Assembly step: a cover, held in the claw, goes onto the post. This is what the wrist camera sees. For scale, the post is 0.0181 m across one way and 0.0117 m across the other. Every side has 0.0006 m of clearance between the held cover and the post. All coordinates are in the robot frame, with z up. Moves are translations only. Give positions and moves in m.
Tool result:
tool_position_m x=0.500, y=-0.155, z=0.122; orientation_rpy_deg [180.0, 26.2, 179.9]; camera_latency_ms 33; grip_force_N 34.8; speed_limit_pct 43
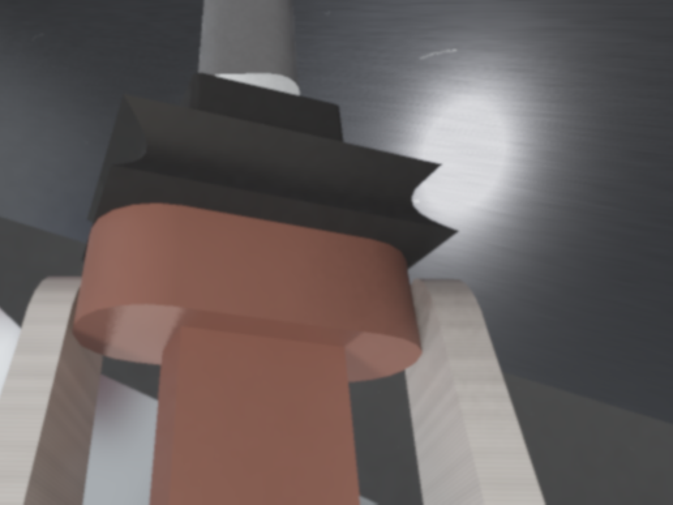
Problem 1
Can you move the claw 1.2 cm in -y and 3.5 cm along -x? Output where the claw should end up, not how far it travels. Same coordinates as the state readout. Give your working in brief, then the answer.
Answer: Now at x=0.500, y=-0.155, z=0.122
Move by x=-0.035, y=-0.012, z=0.000
x: 0.500 - 0.035 = 0.465
y: -0.155 - 0.012 = -0.167
z: 0.122 + 0.000 = 0.122
Answer: x=0.465, y=-0.167, z=0.122
